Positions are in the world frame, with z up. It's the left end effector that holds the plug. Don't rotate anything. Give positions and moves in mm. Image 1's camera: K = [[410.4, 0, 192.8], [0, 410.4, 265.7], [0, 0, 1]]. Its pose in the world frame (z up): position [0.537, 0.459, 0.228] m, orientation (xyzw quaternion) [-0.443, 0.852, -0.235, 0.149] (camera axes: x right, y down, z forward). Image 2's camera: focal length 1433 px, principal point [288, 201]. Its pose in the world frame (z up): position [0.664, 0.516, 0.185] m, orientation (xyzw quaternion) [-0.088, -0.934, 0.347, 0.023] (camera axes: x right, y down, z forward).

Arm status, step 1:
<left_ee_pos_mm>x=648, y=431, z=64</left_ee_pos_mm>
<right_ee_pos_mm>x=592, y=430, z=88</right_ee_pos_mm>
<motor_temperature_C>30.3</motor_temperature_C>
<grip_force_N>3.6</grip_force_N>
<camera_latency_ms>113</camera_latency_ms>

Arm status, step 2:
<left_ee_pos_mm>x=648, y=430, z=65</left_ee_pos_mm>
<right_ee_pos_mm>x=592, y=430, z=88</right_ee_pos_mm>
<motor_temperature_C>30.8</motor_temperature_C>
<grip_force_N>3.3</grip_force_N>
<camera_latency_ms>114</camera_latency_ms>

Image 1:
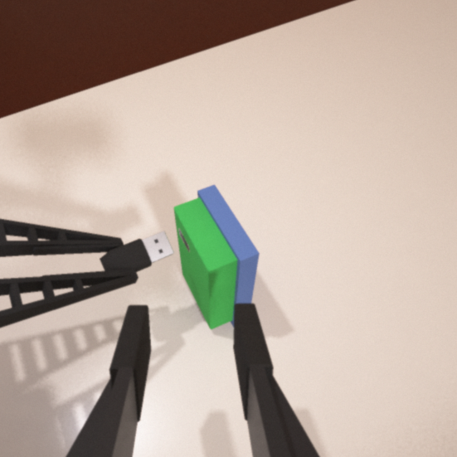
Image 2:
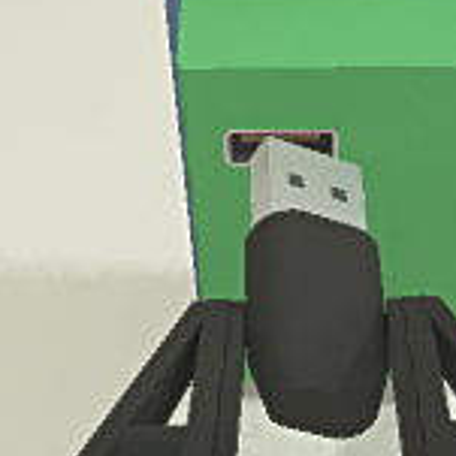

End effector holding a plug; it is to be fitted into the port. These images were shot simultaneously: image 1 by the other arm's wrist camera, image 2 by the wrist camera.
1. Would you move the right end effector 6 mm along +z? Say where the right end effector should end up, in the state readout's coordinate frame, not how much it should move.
x=592, y=430, z=94

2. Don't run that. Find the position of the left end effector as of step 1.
x=648, y=431, z=64

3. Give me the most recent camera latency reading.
114 ms
